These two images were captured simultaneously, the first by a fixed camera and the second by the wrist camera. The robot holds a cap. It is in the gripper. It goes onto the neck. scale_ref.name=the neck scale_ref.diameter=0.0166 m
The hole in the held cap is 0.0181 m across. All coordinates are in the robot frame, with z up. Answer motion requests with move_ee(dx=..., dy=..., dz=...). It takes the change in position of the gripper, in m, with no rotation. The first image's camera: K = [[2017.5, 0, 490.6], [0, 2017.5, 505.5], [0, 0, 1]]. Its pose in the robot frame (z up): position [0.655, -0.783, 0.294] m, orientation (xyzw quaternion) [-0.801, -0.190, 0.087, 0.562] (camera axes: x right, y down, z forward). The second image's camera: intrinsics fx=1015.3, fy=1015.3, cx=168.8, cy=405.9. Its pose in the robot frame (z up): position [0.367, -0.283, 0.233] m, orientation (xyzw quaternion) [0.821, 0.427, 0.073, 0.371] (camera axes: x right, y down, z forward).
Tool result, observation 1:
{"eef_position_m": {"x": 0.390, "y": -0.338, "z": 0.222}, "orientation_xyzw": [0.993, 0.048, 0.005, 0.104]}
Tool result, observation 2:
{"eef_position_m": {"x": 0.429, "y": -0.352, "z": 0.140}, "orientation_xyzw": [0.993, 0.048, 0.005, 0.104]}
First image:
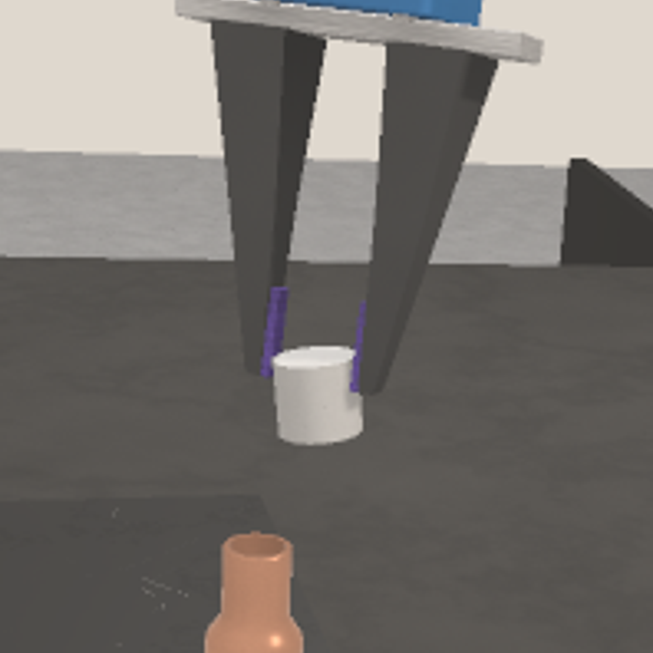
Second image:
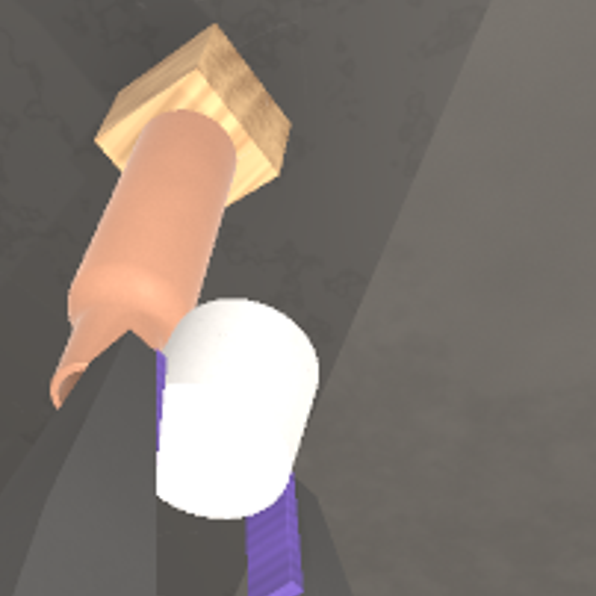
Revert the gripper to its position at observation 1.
move_ee(dx=-0.039, dy=0.014, dz=0.082)
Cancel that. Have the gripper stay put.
move_ee(dx=0.000, dy=0.000, dz=0.000)
